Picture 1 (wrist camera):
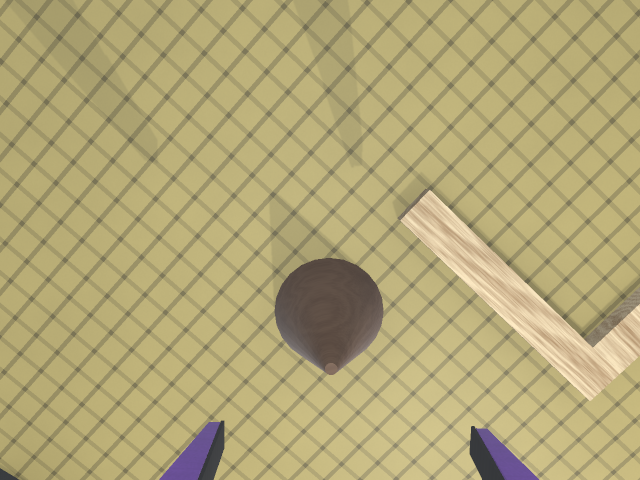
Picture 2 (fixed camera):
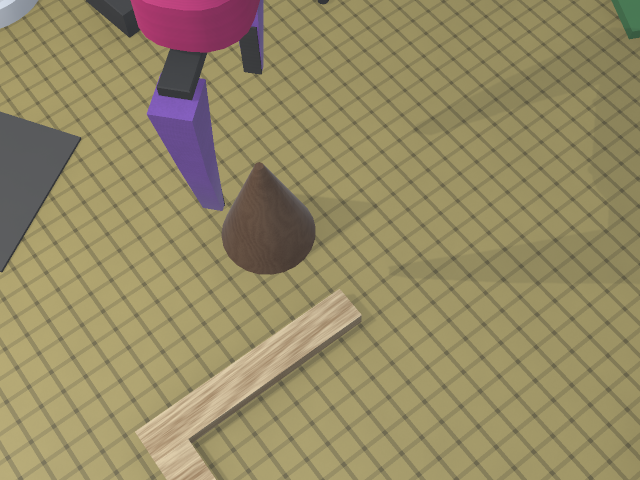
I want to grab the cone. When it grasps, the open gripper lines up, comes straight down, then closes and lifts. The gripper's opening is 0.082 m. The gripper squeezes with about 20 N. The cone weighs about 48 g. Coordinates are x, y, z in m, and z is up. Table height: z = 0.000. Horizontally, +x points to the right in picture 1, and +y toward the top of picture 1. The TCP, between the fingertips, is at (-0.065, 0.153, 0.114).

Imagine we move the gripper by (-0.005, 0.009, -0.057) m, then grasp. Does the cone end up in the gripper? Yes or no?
Yes
